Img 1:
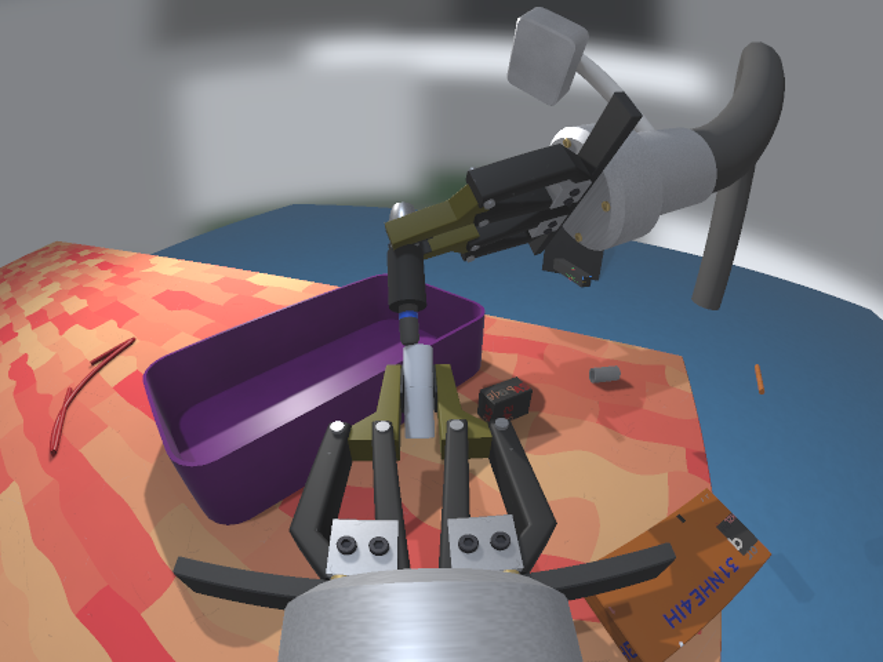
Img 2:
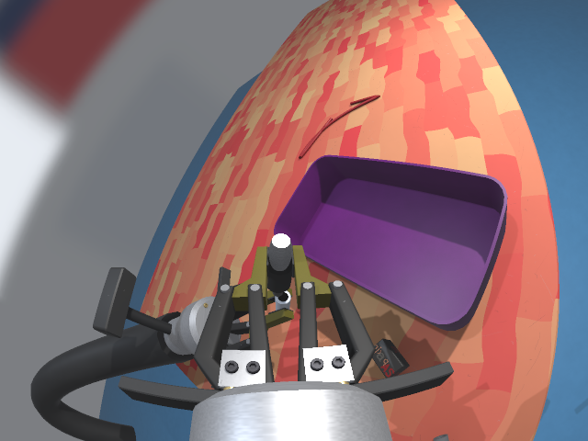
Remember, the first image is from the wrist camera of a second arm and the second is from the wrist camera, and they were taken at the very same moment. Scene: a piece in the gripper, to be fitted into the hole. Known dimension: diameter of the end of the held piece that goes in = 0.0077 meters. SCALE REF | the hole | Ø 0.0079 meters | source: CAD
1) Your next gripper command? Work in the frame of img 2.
Swing the piece's rear end 2.9° towards the camera, pivoting on its leading end. Move the piece 4.1 mm right and 2.9 mm towards the camera. Then slide it straight in.

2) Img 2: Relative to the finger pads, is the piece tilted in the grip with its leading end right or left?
Left

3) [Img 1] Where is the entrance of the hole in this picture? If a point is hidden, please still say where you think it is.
(417, 346)

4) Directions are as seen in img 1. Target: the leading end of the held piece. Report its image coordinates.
(410, 344)

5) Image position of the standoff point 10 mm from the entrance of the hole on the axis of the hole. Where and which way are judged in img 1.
(417, 323)

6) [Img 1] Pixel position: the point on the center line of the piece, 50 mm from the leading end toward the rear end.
(404, 234)

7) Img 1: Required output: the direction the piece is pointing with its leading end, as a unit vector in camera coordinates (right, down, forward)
[0.08, 0.96, -0.26]

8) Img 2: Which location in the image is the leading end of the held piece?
(277, 293)

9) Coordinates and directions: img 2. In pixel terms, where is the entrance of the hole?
(283, 296)

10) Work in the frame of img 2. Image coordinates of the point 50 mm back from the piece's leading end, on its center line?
(280, 255)

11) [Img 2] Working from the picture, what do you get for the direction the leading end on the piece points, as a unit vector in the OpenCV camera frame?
[-0.08, 0.68, 0.73]

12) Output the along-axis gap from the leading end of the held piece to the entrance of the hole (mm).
0.3 mm

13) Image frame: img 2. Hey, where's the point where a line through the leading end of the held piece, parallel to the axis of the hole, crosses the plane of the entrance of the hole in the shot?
(277, 293)

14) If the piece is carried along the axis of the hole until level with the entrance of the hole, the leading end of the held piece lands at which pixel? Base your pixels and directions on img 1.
(410, 345)
